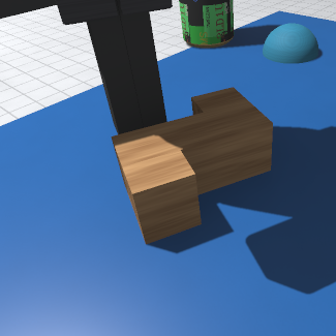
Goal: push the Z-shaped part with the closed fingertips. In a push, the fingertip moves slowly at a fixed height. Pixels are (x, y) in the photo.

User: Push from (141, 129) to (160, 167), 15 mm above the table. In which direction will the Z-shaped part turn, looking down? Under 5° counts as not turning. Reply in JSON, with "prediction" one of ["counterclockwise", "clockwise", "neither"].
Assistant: {"prediction": "counterclockwise"}
